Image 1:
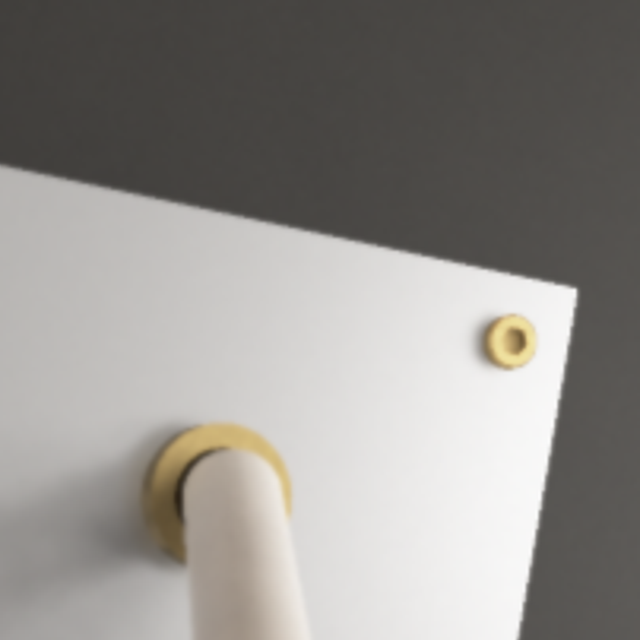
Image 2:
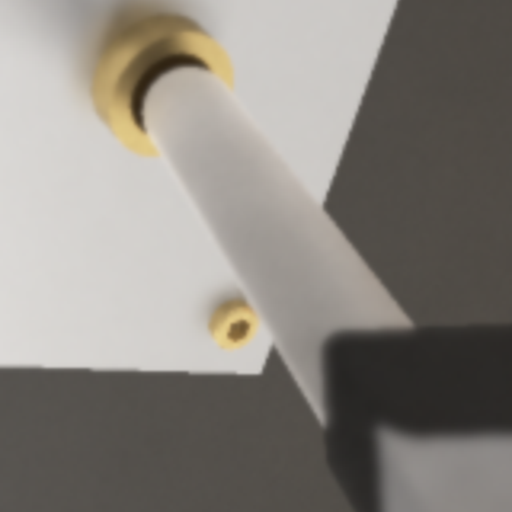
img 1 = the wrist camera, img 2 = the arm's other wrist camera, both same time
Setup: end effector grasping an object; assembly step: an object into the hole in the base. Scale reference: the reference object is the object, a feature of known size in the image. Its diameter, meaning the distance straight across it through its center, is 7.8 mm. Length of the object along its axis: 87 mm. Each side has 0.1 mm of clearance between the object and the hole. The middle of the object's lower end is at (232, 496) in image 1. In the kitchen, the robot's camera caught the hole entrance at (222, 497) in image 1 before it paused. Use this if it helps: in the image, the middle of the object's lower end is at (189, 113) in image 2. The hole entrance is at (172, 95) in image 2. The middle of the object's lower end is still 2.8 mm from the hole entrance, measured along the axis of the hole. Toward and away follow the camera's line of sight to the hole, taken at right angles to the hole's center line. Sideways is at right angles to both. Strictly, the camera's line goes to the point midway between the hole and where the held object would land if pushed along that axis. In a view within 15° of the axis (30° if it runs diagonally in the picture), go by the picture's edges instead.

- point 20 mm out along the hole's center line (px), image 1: (302, 491)
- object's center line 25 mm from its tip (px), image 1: (247, 616)
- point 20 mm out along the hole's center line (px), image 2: (309, 239)
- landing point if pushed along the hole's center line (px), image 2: (172, 95)
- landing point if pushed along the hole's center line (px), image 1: (222, 497)

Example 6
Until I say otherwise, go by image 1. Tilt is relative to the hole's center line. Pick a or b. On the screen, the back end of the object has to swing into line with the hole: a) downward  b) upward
b

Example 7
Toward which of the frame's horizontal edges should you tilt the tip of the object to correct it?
Toward the bottom edge

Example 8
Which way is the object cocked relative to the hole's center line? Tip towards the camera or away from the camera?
away

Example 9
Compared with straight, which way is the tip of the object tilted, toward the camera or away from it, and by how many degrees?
Away from the camera, 16°
